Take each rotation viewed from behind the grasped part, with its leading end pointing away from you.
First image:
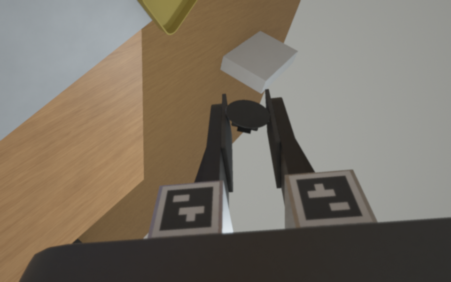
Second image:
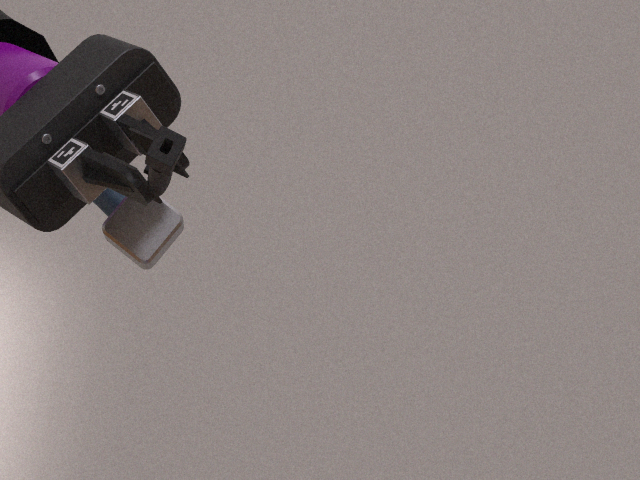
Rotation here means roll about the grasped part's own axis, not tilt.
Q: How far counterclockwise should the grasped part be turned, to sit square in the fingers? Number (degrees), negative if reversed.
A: 18.0
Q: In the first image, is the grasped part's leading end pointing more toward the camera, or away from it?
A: away
